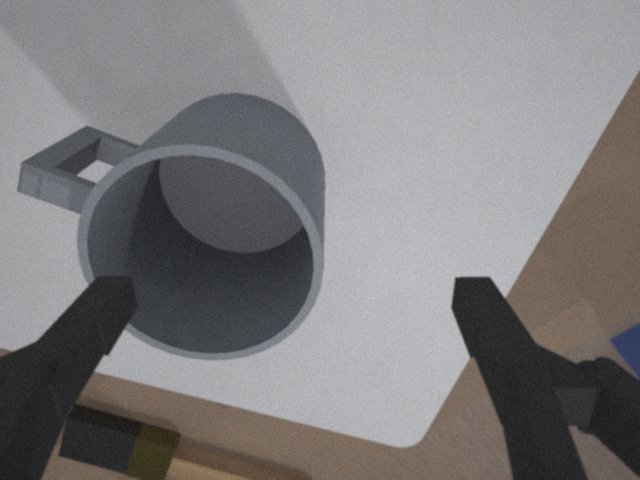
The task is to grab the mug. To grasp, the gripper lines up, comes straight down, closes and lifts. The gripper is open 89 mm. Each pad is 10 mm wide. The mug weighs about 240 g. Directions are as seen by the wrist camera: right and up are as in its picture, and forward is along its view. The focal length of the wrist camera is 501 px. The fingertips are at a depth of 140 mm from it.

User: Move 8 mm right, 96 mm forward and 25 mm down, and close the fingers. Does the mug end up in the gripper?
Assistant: No

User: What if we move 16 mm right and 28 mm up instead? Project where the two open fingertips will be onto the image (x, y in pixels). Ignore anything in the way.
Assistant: (190, 191) and (508, 191)

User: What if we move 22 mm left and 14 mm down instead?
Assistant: (56, 340) and (372, 342)

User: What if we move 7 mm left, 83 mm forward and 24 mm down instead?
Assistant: (188, 326) and (387, 327)

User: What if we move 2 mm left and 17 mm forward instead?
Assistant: (147, 286) and (430, 286)
